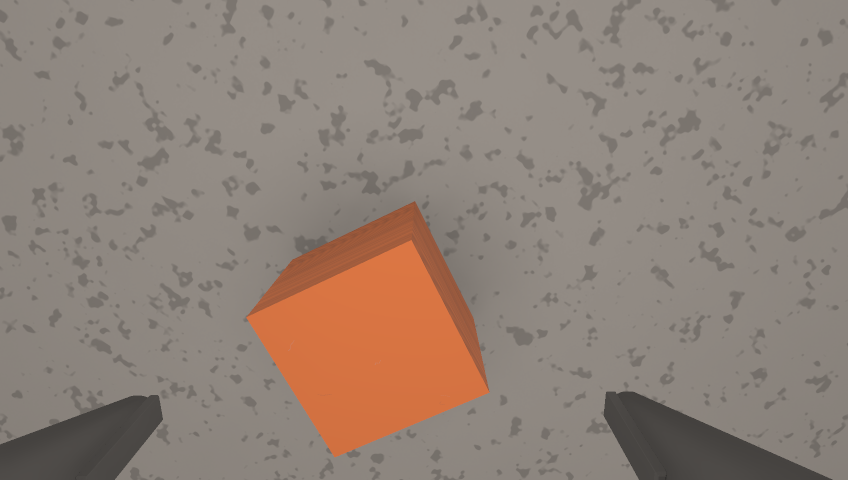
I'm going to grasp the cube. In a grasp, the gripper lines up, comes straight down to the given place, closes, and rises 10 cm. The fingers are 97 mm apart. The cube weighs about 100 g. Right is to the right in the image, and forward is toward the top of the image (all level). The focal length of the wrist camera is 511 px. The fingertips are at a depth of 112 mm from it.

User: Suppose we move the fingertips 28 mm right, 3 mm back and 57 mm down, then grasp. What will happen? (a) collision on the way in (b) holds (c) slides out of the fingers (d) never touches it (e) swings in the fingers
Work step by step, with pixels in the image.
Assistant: Open fingertips: (335, 311) and (631, 309)
Their height above the table: 16 mm
Way in: a finger hits the cube at (310, 369).
Answer: a

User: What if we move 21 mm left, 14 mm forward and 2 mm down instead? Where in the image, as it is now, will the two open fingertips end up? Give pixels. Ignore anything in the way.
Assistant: (60, 342) and (509, 338)

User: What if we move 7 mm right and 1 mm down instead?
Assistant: (198, 402) and (635, 399)

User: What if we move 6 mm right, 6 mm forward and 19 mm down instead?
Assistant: (219, 343) and (605, 340)

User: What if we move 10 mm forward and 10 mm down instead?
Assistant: (176, 344) and (594, 340)

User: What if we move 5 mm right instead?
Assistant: (185, 406) and (627, 403)

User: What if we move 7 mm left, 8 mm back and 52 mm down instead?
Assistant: (222, 332) and (524, 329)

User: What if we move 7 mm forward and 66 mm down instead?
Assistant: (254, 275) and (540, 272)
